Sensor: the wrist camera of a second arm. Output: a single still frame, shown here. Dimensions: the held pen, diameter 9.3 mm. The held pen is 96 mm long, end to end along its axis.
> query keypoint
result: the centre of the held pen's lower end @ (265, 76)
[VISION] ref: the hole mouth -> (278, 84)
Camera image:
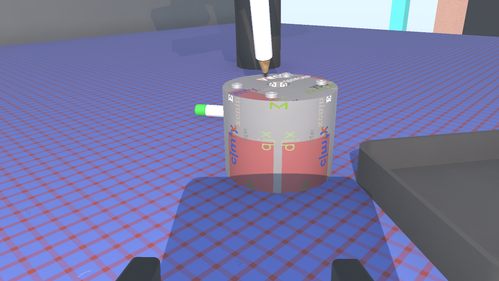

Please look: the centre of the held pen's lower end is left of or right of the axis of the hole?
left
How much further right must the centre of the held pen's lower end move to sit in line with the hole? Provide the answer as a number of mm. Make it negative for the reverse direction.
7.0
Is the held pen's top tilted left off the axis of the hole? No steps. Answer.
yes
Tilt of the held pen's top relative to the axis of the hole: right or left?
left
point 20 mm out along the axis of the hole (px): (278, 46)
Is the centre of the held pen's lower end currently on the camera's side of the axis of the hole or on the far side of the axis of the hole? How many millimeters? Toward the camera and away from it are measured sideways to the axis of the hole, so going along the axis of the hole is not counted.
Hard to tell from this view: somewhere between 10.0 mm to the far side and 20.0 mm to the far side. I'd look again from closer, or from another side.
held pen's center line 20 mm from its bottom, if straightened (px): (265, 40)
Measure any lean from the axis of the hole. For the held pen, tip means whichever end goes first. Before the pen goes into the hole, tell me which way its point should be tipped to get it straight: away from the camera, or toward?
Toward
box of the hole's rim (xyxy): [266, 81, 289, 86]
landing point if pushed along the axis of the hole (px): (265, 79)
